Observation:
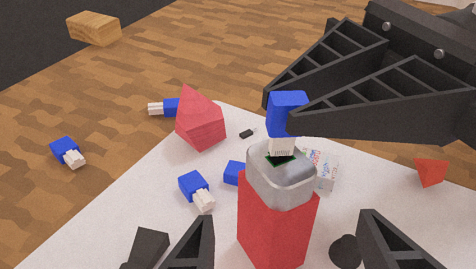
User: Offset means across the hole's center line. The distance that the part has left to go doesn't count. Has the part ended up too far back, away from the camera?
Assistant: Yes
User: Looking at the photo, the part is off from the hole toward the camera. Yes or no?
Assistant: No
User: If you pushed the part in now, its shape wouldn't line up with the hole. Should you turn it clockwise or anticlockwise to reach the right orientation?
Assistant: Turn it anticlockwise.
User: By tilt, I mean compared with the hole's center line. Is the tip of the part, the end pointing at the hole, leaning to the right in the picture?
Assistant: No
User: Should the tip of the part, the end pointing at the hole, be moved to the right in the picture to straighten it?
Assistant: Yes
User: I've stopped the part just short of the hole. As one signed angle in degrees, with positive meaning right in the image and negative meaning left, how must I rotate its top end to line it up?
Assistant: -2°
